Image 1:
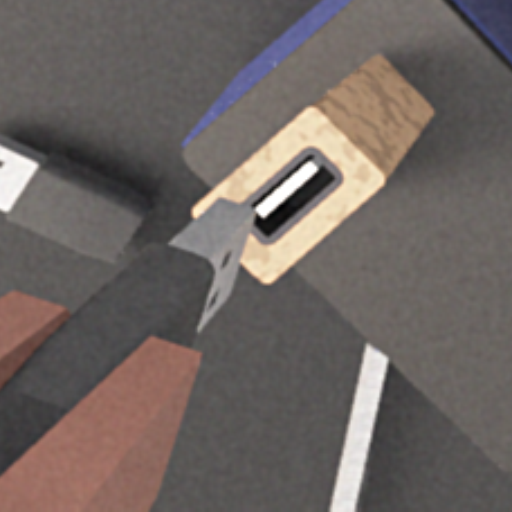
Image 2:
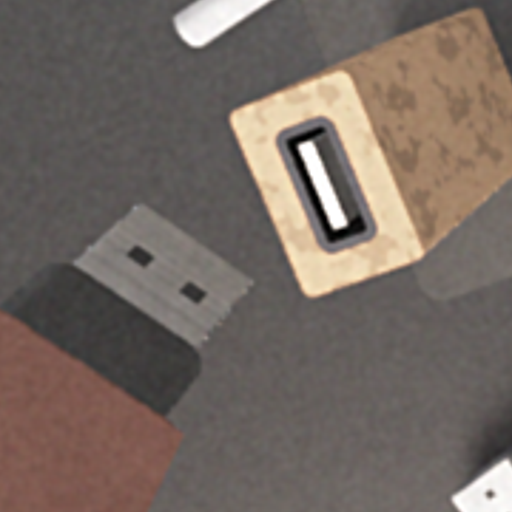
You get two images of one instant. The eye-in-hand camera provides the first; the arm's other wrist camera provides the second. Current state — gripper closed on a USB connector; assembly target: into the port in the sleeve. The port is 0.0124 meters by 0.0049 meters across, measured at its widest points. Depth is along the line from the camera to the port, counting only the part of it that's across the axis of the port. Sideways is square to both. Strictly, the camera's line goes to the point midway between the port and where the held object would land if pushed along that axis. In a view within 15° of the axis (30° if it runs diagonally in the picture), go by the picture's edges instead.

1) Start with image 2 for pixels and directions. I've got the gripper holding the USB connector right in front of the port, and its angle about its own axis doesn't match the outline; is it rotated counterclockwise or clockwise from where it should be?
It's rotated 27° counterclockwise from where it should be.

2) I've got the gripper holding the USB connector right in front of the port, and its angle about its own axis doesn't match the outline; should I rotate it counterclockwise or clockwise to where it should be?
Rotate it 27° clockwise.

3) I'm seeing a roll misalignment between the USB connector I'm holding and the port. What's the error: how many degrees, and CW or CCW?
27° CCW

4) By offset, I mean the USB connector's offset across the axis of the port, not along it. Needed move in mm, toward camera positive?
1 mm

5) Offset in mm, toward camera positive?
-1 mm

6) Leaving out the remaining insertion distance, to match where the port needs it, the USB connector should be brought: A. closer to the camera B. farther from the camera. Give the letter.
A

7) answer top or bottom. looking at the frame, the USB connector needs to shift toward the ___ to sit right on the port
bottom

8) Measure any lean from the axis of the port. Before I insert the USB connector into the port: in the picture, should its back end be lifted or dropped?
Lifted

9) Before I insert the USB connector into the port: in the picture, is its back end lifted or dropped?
Dropped
